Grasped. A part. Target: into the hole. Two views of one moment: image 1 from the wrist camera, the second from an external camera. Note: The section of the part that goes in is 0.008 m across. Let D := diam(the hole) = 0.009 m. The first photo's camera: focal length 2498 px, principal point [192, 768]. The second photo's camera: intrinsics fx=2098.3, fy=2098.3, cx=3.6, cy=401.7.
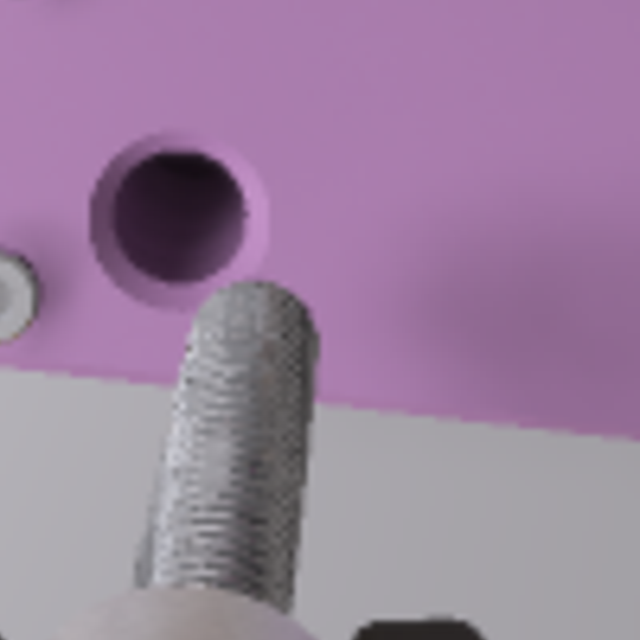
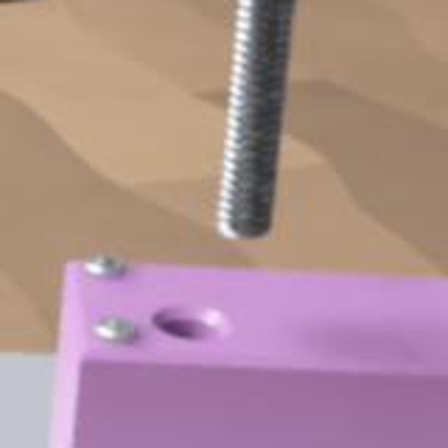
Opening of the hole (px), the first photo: [179, 222]
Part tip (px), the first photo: [255, 338]
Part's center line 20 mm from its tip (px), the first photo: [232, 475]
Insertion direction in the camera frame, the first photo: [0.03, -0.43, 0.90]
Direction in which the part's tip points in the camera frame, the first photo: [0.08, -0.51, 0.86]
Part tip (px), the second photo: [244, 229]
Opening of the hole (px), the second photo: [191, 322]
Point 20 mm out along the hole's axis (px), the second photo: [206, 196]
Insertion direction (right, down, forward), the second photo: [-0.07, 0.89, 0.46]
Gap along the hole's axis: 16.3 mm
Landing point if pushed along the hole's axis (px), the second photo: [230, 331]
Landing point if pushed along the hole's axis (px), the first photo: [257, 269]
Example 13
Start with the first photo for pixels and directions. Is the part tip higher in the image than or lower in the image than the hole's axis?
Lower
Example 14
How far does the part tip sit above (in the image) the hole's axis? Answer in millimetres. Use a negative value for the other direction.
-3.1
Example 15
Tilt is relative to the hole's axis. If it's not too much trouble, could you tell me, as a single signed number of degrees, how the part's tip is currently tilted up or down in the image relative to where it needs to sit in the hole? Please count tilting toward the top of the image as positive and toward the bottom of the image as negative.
+5°
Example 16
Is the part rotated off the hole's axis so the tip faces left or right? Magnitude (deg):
3 degrees right
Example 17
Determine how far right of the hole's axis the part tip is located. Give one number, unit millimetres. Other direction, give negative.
+5.2
